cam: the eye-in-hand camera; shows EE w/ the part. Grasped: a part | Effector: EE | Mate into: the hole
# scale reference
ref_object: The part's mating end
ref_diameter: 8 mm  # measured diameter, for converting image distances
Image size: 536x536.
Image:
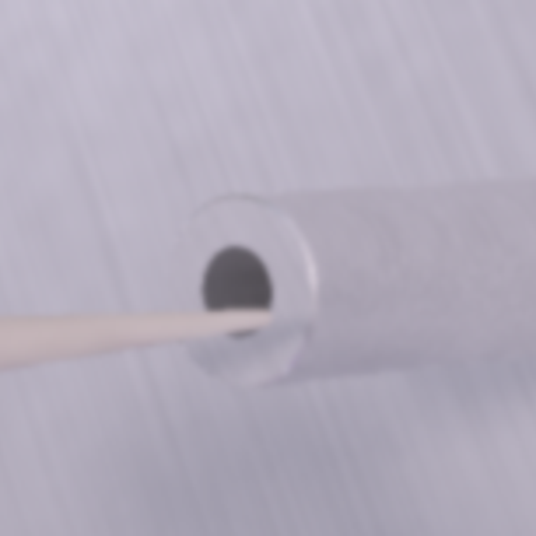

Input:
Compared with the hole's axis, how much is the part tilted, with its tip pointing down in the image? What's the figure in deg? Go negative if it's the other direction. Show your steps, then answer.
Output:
Tip at [266, 318]
20 mm back along its center line: [81, 335]
If it were straight, that would be at [104, 333]
The difference has a component of 0.5 px down in the image
At about 10.92 px/mm, that's 0.5 / 10.92 = 0.0 mm
Its rear end leans asin(0.0 / 20) = 0° that way
Final answer: 0

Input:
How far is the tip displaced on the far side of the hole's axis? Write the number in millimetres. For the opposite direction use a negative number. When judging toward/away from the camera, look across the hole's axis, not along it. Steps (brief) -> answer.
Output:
Tip at [266, 318], hole at [236, 291]
Gap along the axis ≈ 8.6 mm
Pushed straight in, it lands at [331, 312]
Its miss has a component of 92.4 px toward the camera
Scale that way ≈ 7.89 px/mm
Offset = 92.4 / 7.89 = 11.7 mm
Final answer: -11.7

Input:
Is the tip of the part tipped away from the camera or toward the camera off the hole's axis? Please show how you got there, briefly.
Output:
Tip at [266, 318]
20 mm back along its center line: [81, 335]
If it were straight, that would be at [104, 333]
The difference has a component of 25.5 px away from the camera
At about 7.63 px/mm, that's 25.5 / 7.63 = 3.3 mm
Its rear end leans asin(3.3 / 20) = 9° that way, so its tip points toward the camera
Final answer: Toward

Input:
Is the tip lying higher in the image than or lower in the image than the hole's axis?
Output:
Lower
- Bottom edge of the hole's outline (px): [241, 337]
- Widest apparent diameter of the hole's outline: 92 px
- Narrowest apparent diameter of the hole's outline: 70 px
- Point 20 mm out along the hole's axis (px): [85, 304]
